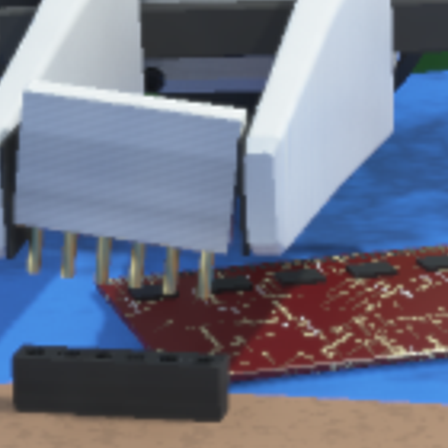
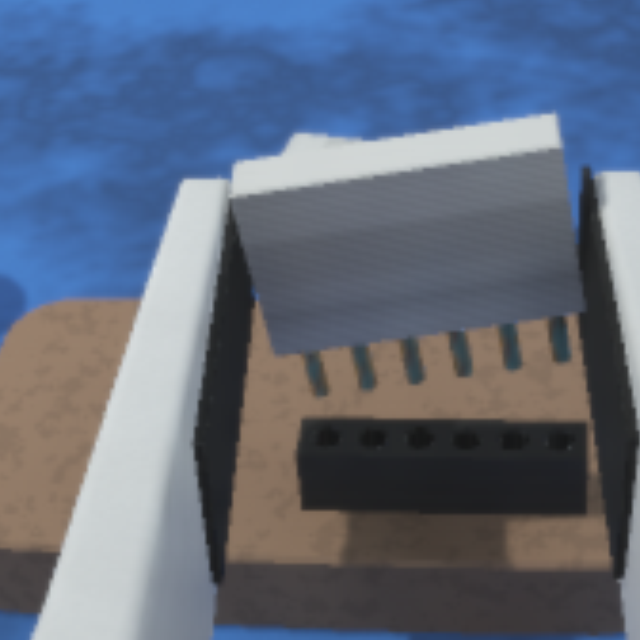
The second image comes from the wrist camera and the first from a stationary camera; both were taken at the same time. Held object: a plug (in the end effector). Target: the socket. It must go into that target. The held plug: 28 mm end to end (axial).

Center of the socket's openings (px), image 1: (119, 355)
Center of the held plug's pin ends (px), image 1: (118, 284)
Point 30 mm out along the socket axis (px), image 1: (111, 155)
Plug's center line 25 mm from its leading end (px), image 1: (133, 116)
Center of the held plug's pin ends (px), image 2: (440, 375)
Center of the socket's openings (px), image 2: (442, 438)
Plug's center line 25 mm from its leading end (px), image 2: (398, 175)
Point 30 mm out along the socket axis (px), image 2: (433, 210)
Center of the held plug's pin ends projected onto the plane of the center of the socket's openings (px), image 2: (443, 448)
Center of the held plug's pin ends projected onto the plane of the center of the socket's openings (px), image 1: (120, 352)

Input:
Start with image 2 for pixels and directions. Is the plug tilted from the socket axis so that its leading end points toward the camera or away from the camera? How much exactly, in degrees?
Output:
Toward, 0.1 degrees

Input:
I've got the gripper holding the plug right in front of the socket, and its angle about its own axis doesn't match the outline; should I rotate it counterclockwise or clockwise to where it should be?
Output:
Rotate it 4.6° clockwise.

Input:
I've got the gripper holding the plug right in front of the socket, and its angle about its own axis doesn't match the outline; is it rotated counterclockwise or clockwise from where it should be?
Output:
It's rotated 4.6° counterclockwise from where it should be.

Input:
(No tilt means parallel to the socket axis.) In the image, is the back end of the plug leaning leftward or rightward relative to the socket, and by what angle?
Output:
Leftward, 7.4°

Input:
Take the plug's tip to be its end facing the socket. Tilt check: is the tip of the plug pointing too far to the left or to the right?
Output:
right

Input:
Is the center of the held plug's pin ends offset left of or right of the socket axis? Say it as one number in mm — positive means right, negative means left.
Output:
0.1

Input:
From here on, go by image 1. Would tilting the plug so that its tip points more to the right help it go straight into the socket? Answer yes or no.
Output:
yes
